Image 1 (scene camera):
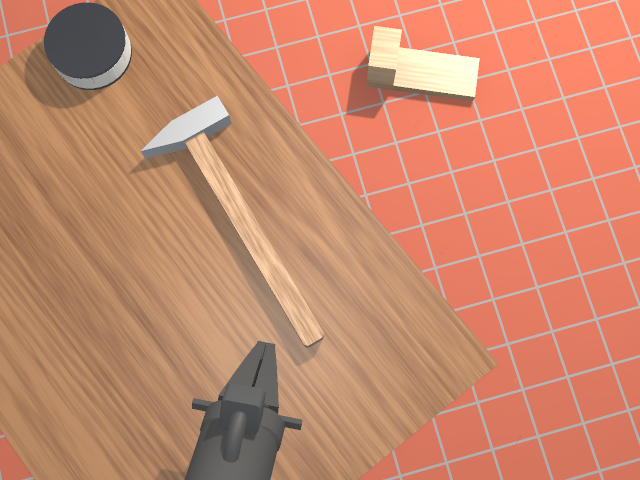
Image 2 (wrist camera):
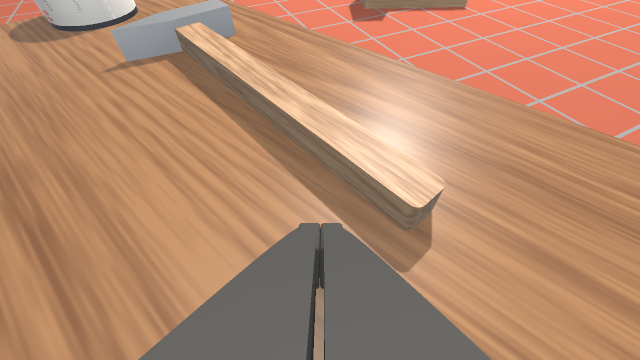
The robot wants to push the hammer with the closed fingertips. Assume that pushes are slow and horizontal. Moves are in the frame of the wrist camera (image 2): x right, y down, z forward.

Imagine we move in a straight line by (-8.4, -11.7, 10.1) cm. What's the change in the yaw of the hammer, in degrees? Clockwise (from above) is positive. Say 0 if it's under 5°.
-11

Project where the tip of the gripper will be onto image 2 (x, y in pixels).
(213, 64)
